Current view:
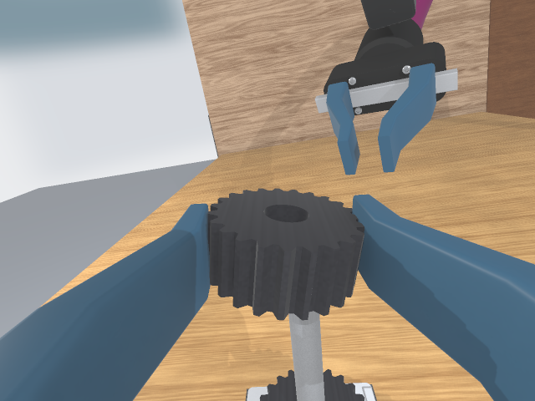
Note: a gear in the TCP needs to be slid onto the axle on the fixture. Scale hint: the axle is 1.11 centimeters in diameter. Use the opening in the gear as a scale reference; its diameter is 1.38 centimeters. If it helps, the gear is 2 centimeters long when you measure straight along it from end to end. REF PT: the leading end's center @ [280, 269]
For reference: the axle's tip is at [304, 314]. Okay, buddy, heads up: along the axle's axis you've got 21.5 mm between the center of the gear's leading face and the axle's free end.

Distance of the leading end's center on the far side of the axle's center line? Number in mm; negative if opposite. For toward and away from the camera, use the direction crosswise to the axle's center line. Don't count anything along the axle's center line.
-4.2
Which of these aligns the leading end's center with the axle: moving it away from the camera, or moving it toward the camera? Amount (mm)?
Away, 4.2 mm
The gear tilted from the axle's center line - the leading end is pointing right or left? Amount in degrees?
Left, 10 degrees
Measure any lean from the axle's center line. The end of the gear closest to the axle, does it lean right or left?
It leans left.
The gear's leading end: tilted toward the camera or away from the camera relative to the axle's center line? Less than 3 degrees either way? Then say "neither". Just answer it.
neither
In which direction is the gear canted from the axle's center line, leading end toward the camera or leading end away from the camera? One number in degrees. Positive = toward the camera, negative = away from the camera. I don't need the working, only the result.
-1
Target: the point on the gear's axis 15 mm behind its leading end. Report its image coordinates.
[285, 228]
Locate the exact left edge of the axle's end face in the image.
[288, 315]
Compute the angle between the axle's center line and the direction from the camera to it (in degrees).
51 degrees
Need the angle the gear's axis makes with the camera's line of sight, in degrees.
57 degrees
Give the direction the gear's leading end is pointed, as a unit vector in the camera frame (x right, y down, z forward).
[-0.07, 0.93, 0.35]
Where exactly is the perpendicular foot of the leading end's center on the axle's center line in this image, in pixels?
[299, 261]
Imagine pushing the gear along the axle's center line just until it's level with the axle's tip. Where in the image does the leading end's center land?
[286, 323]
